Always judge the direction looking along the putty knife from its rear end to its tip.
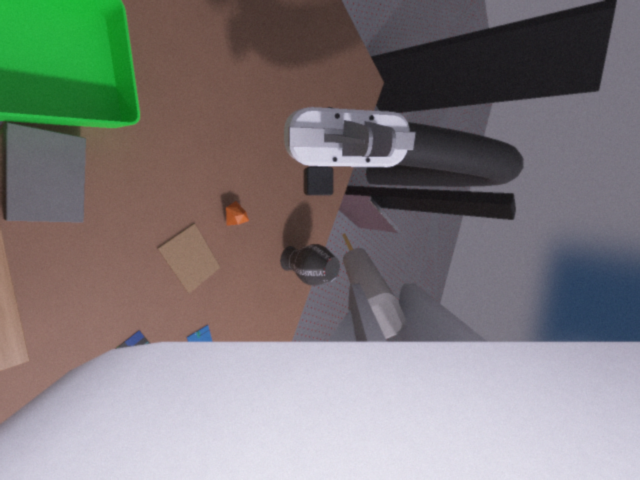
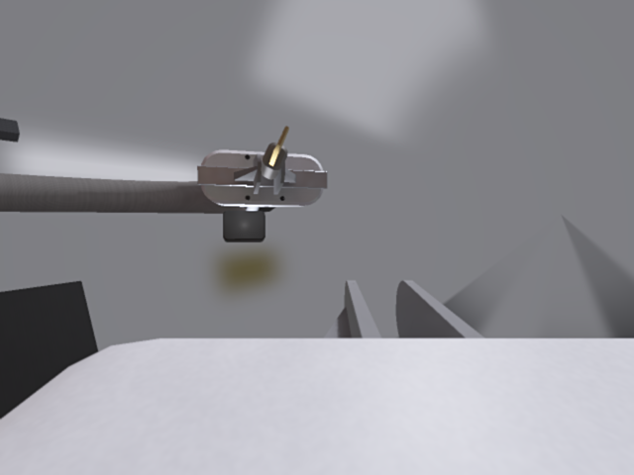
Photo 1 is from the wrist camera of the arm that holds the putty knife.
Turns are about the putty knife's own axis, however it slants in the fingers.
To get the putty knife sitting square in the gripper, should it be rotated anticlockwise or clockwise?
Clockwise
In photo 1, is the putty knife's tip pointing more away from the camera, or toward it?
Away
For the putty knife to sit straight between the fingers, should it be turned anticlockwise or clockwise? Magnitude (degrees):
Clockwise, 25°
